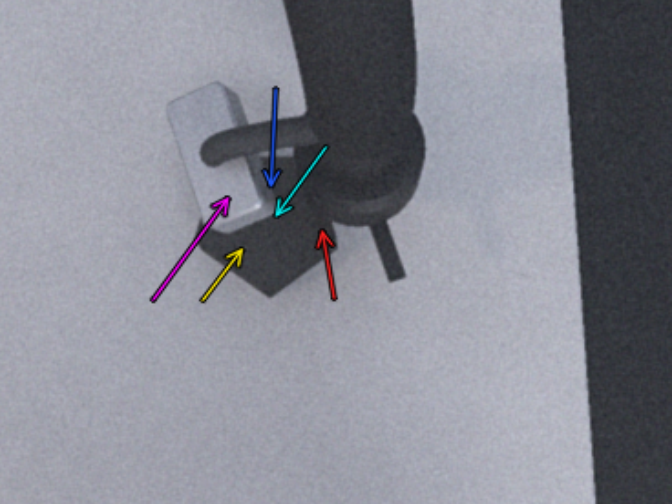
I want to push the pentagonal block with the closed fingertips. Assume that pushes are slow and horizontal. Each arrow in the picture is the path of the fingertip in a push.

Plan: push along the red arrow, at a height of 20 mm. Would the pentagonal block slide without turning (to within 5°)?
No
